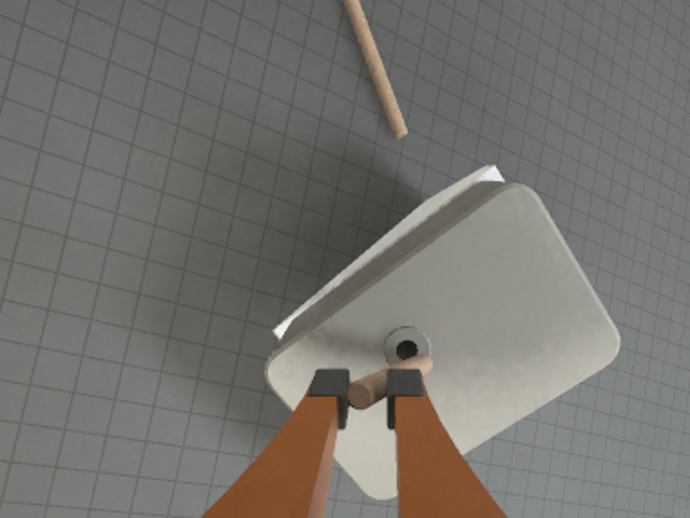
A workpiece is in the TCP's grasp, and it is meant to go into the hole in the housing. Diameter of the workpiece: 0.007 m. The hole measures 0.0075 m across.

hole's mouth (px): (407, 350)
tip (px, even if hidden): (423, 363)
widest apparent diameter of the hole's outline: 22 px
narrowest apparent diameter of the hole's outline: 21 px
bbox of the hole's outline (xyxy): [396, 340, 417, 360]
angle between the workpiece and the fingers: 21°
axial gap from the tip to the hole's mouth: 1.1 mm
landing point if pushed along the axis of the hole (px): (422, 362)

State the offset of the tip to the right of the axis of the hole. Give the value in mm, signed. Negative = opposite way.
4.8

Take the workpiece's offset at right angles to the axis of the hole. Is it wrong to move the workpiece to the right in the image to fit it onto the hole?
Yes

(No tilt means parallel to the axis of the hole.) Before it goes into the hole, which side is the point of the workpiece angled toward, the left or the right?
It's angled toward the right.

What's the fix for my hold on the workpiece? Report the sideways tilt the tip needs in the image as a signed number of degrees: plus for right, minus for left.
-15°

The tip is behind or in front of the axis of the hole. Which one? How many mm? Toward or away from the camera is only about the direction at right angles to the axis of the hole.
behind, 5.3 mm

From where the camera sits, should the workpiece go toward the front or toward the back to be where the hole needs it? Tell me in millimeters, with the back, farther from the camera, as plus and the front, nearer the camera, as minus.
-5.3 mm

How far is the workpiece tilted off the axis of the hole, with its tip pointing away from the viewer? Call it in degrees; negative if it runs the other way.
16

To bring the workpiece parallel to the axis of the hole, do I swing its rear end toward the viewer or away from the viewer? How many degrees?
away, 16°
